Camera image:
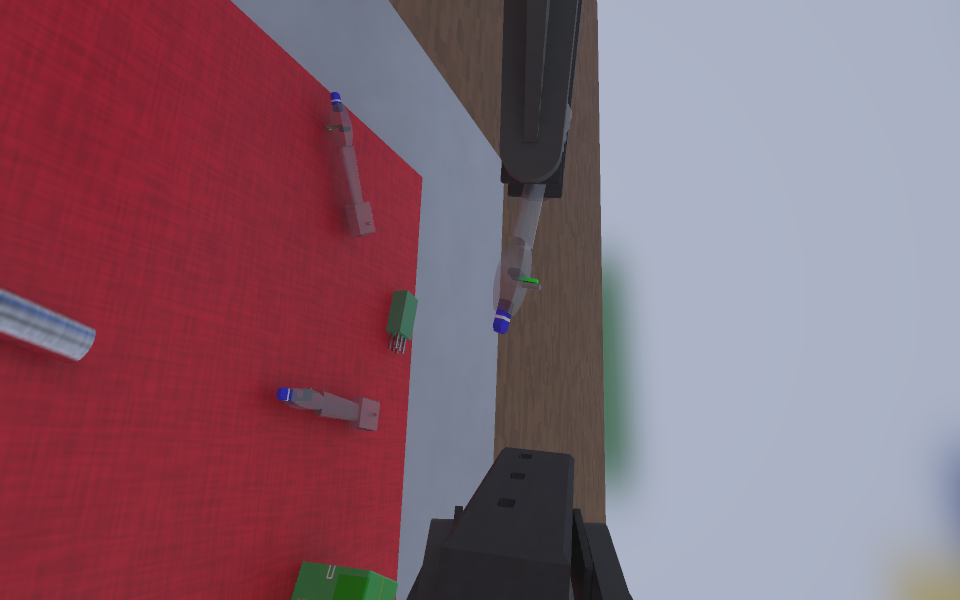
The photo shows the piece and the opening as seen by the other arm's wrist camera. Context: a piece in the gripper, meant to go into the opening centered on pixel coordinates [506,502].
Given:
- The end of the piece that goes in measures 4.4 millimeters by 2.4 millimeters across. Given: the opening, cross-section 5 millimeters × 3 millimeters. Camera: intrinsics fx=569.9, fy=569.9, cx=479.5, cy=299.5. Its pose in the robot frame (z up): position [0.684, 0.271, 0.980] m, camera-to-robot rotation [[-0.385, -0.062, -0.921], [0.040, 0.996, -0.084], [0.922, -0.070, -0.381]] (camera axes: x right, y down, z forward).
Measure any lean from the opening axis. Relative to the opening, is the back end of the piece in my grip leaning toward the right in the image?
Yes
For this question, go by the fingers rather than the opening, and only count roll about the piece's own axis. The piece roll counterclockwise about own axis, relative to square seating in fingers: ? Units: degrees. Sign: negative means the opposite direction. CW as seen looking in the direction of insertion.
-16
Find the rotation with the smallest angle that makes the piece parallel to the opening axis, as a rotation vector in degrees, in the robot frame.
[7, 1, 9]
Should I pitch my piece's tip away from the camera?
Yes.
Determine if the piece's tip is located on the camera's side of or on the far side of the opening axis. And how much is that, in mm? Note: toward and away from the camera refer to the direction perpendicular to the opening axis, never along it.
Far side, 31.1 mm
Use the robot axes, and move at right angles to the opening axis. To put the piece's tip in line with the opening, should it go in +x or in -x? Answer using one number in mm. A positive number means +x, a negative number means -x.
28.0
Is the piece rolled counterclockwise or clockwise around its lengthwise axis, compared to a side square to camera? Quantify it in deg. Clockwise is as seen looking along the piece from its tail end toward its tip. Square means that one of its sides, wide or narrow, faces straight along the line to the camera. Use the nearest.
Clockwise, 23 degrees
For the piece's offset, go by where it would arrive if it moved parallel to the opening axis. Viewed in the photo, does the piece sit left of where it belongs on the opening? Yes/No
Yes
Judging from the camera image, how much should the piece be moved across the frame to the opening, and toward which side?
3.9 mm toward the right
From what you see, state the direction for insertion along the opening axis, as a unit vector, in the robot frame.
[0.00, 0.99, -0.12]
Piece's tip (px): [499, 332]
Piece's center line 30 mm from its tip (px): [528, 212]
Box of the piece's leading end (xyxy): [493, 330, 504, 334]
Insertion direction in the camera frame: [-0.07, 1.00, -0.04]
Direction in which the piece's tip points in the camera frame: [-0.24, 0.96, -0.14]
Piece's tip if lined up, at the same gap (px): [517, 336]
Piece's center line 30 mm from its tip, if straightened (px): [507, 206]
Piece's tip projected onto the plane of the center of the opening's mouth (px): [490, 459]
